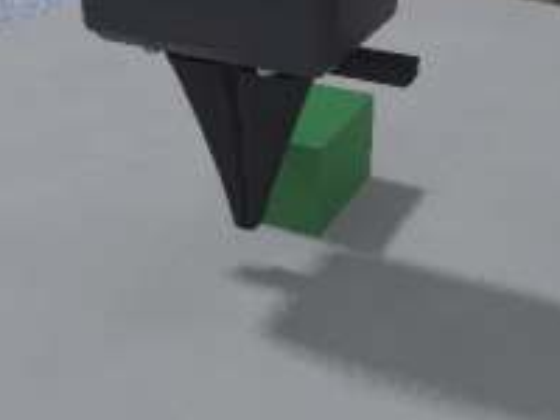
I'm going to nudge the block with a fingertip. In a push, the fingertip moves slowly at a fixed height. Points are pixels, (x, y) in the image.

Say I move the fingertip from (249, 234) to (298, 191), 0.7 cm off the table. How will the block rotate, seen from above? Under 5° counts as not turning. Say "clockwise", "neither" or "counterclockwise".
neither
